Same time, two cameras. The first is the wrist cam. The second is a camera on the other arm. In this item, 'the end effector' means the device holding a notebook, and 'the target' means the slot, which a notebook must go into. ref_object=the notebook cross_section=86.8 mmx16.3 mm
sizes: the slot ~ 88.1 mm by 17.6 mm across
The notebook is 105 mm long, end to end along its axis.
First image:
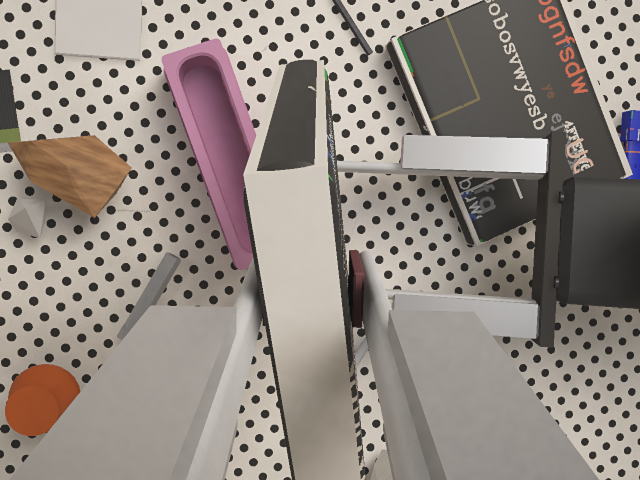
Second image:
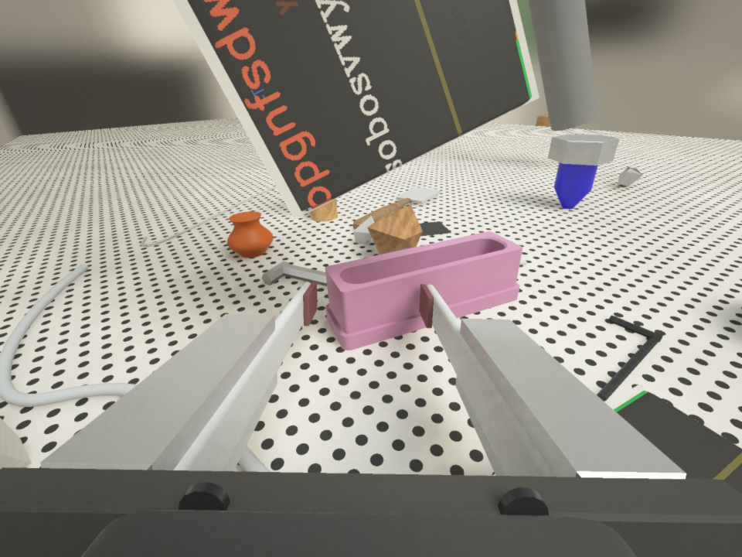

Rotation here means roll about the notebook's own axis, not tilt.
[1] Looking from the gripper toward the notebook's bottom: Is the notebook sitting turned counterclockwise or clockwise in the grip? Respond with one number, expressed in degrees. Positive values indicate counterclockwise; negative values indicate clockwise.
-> 7
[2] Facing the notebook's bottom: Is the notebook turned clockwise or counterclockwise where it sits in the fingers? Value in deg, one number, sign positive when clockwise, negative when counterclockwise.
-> 7
